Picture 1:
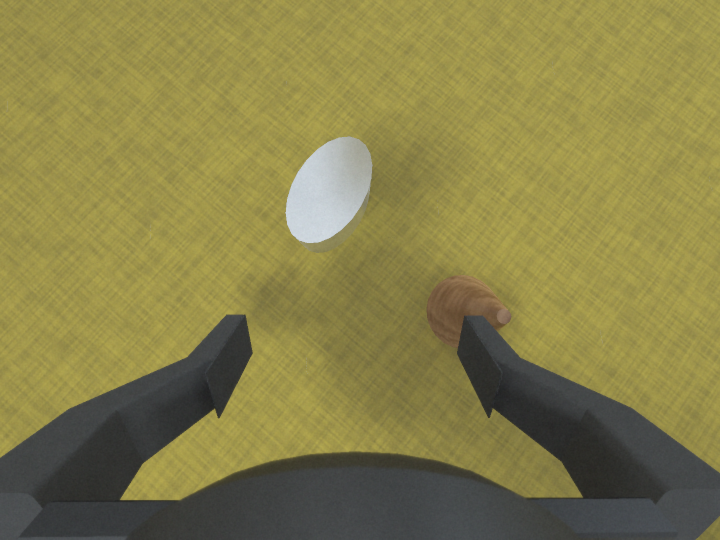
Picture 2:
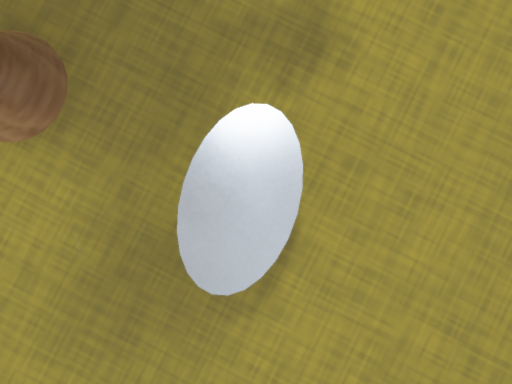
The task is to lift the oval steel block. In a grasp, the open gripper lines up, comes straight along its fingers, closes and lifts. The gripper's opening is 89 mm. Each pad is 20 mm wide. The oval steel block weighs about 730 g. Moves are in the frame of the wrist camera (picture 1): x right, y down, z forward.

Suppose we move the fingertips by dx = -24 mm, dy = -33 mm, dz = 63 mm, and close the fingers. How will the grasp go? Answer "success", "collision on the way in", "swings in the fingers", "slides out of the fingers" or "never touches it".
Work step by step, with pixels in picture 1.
Open fingertips: [252, 260] and [388, 261]
Their height above the table: 22 mm
Way in: clear.
Between the pads: nothing. They close 1 mm to the side of it.
Answer: never touches it
